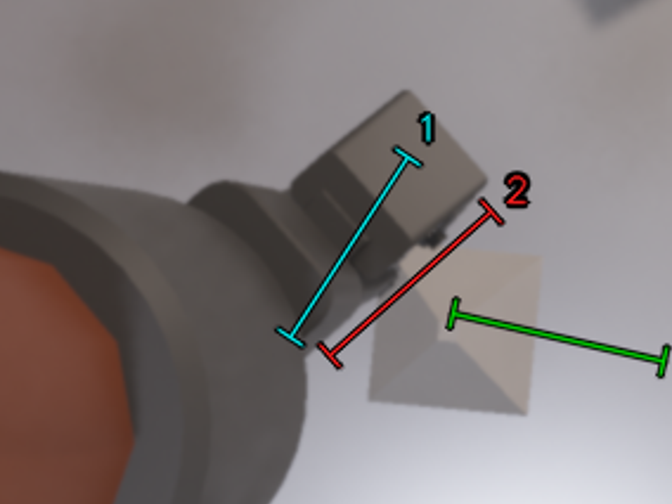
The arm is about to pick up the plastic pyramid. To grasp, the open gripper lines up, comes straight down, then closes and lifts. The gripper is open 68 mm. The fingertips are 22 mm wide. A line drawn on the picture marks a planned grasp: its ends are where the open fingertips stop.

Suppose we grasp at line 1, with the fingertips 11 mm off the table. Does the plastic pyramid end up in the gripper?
No.
